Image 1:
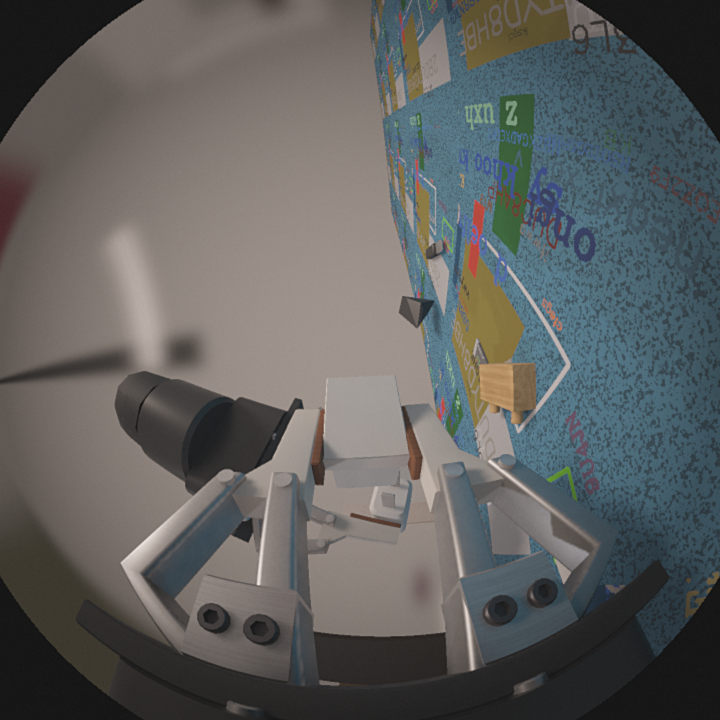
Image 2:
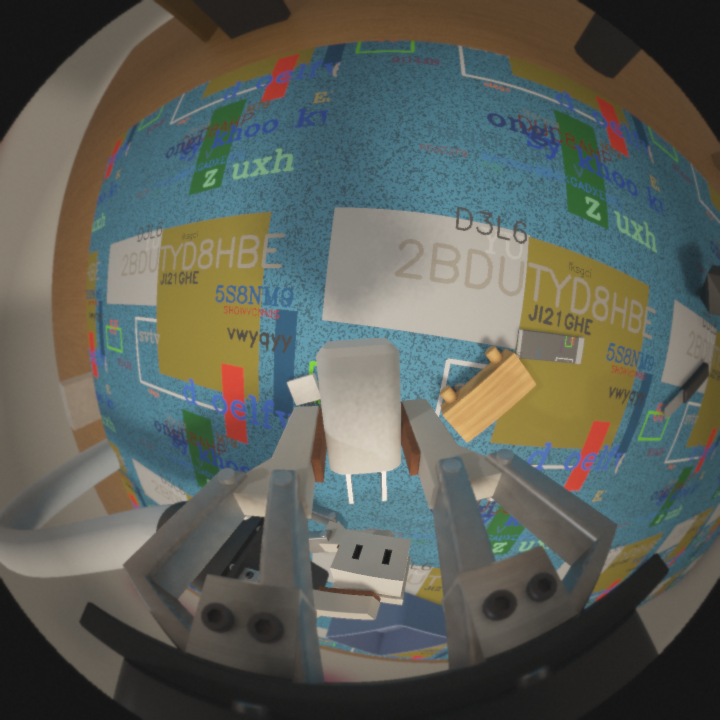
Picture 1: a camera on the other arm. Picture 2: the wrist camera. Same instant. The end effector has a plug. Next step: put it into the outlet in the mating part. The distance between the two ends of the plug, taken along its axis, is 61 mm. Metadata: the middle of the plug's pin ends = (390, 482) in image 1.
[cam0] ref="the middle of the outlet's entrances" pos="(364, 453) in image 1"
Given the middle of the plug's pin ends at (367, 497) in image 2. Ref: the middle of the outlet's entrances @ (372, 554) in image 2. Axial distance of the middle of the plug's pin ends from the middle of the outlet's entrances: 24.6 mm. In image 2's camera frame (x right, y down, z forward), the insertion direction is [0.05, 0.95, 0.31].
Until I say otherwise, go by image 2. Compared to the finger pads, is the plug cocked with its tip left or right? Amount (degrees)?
Right, 1°

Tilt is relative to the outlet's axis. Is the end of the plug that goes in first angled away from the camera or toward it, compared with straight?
toward

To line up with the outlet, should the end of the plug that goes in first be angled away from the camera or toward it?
away

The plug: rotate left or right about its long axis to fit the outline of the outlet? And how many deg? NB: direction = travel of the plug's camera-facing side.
Left, 18°

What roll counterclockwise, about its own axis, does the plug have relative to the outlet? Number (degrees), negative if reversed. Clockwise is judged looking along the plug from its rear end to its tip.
+18

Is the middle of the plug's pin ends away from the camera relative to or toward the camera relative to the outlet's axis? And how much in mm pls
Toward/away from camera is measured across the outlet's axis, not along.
Away, 12.8 mm

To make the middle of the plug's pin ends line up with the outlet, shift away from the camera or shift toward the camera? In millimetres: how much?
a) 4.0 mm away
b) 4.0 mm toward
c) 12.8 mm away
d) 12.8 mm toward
d

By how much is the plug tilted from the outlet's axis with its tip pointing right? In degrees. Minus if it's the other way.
+1
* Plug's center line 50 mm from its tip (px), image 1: (392, 511)
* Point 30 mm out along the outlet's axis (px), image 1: (364, 480)
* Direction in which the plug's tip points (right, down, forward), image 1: [-0.12, -0.77, -0.63]
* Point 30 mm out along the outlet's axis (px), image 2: (370, 513)
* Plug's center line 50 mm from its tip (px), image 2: (358, 376)
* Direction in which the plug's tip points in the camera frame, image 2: [0.07, 0.98, 0.21]
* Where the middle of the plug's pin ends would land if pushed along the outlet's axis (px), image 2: (369, 531)
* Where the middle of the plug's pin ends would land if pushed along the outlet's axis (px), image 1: (395, 459)

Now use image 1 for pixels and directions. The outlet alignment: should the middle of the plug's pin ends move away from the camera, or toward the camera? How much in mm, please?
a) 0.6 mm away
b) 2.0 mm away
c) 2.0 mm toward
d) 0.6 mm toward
b

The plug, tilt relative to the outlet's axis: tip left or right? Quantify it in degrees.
Left, 6°

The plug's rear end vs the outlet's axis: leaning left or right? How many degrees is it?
Right, 6°
